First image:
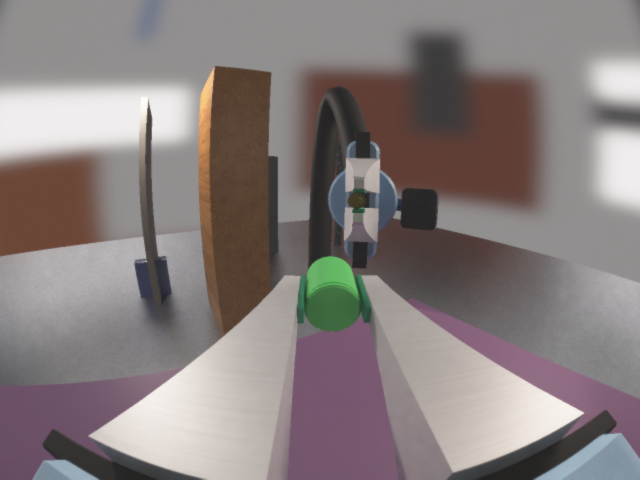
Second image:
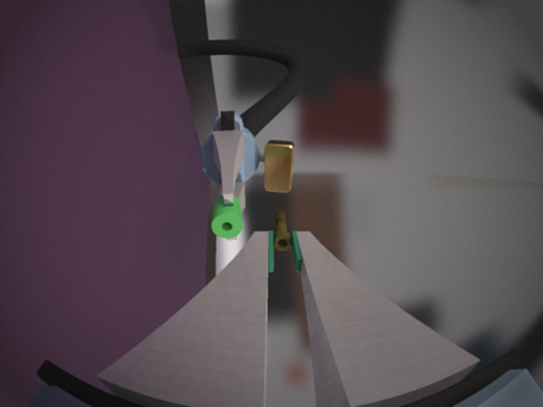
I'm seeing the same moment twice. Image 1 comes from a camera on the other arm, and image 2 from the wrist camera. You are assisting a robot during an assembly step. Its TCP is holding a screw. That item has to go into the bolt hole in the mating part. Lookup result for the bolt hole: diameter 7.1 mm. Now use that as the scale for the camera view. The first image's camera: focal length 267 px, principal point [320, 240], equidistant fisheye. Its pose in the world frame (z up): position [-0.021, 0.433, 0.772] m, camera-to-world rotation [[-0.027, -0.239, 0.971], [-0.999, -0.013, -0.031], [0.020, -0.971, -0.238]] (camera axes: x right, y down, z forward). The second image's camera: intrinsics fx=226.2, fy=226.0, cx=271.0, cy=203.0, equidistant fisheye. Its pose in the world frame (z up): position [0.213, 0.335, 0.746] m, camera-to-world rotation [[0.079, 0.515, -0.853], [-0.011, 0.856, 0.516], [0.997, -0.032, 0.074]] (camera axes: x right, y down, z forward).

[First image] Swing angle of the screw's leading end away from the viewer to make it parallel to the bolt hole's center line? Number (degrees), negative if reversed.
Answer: 12.3
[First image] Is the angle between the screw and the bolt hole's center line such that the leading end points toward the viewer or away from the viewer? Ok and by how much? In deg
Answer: 12.3 deg toward
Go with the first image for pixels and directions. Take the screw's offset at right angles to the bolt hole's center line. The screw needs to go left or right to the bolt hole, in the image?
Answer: Left
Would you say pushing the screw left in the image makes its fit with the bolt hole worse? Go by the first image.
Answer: No
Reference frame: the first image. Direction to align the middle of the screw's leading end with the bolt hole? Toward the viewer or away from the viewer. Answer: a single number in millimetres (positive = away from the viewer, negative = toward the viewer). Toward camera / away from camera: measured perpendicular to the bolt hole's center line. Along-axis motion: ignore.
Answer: 30
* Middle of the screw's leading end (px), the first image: [354, 201]
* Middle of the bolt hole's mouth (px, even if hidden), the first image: [329, 277]
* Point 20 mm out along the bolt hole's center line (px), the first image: [328, 260]
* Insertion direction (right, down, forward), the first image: [0.01, 0.32, -0.95]
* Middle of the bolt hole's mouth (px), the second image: [227, 226]
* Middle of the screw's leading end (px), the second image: [279, 214]
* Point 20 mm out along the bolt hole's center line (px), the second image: [227, 246]
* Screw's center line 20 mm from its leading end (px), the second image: [281, 227]
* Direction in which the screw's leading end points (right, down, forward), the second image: [0.00, -0.33, 0.94]
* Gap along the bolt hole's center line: 4 mm
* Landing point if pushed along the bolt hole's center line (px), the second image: [278, 210]
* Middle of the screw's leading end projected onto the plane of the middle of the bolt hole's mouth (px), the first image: [355, 203]
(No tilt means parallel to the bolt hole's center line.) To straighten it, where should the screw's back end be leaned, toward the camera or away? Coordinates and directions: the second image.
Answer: It should be leaned away from the camera.
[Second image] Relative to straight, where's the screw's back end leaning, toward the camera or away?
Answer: It's leaning toward the camera.
